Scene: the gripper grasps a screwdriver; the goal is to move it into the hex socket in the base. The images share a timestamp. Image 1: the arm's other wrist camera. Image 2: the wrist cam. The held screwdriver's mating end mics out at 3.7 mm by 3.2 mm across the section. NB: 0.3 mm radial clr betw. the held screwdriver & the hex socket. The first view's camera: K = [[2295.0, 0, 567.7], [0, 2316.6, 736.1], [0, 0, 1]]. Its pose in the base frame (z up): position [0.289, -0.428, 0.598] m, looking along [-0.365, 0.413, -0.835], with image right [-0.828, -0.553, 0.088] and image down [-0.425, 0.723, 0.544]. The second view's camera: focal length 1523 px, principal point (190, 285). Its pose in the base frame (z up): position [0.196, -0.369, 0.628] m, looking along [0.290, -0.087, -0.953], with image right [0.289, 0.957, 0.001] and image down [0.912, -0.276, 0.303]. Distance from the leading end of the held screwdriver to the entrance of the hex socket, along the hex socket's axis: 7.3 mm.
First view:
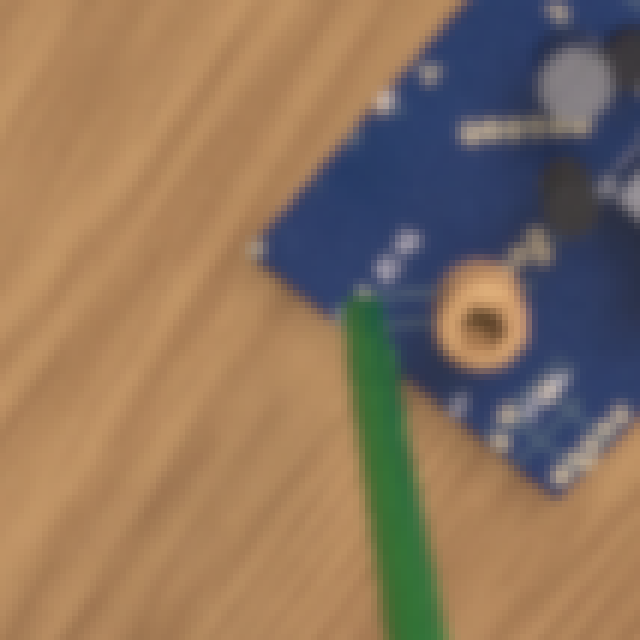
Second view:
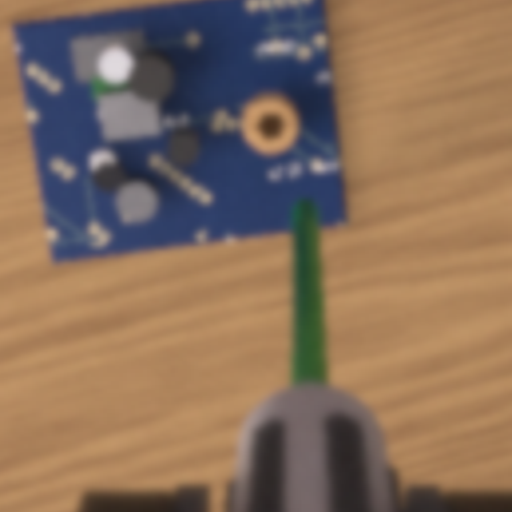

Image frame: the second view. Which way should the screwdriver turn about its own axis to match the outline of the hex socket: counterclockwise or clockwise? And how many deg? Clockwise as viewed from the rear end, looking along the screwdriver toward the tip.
Hard to tell from this view: somewhere between 1 deg clockwise and 31 deg counterclockwise. I'd look again from closer, or from another side.
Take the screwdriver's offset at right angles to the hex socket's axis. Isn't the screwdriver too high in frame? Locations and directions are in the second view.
No
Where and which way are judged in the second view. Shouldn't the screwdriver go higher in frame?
Yes
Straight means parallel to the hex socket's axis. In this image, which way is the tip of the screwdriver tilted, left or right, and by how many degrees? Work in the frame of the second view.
Right, 4 degrees
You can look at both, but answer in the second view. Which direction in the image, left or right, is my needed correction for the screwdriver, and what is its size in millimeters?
Left, 4.4 mm
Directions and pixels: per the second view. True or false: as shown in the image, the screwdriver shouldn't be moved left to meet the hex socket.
False
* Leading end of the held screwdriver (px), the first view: (362, 312)
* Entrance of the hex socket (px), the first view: (482, 329)
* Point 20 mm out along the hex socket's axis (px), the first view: (497, 437)
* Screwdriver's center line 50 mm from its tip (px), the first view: (410, 606)
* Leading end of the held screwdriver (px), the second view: (305, 210)
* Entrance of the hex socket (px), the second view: (271, 126)
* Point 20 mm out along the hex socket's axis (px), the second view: (279, 159)
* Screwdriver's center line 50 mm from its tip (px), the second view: (308, 337)
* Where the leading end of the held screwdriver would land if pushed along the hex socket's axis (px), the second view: (301, 196)
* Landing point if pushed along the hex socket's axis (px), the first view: (361, 276)
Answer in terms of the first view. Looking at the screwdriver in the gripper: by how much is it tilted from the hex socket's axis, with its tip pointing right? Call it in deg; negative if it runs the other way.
-3
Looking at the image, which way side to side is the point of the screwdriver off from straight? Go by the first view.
Left
